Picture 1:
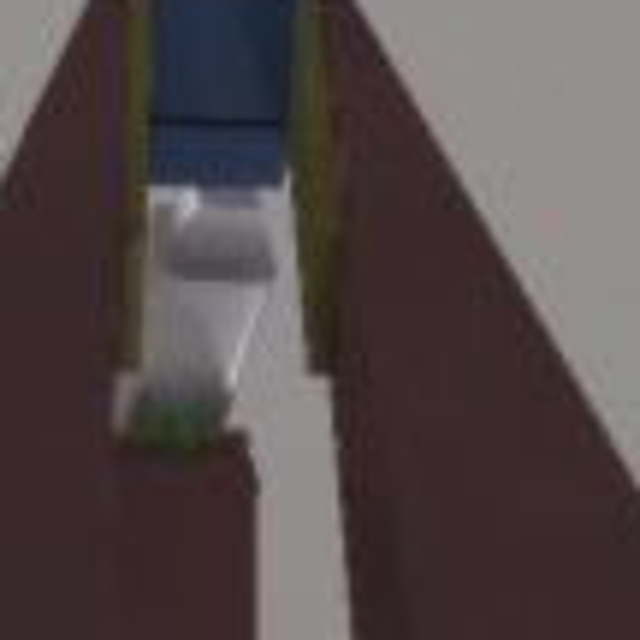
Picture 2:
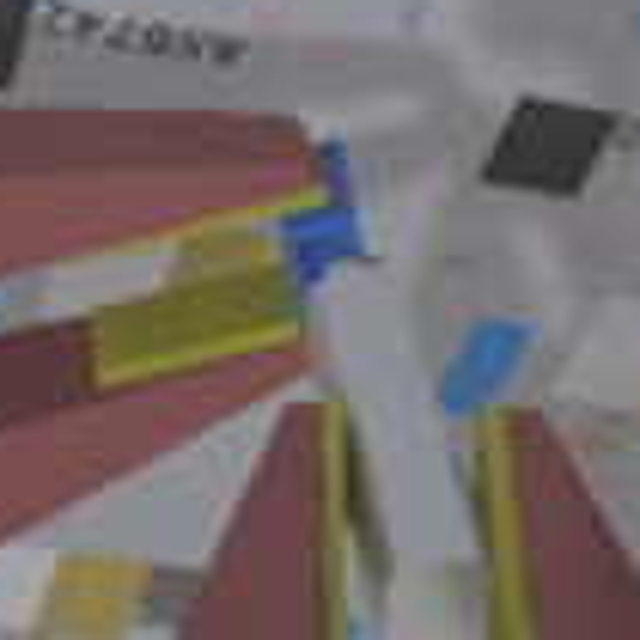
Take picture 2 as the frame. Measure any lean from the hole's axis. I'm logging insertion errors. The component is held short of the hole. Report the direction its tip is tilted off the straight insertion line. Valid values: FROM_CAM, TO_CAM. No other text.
TO_CAM
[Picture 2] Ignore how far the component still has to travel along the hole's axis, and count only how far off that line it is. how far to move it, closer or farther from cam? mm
farther, 1.8 mm
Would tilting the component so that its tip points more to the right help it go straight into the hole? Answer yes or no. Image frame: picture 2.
yes
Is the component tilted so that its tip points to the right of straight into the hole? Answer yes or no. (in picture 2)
no
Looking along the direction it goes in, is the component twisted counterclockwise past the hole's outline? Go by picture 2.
No.
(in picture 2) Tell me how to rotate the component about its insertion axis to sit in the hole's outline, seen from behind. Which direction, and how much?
Counterclockwise, 9 degrees
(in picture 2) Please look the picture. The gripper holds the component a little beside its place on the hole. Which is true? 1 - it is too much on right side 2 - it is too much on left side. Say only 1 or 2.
1
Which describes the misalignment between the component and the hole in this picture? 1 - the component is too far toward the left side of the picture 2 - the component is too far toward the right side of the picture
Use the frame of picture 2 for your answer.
2
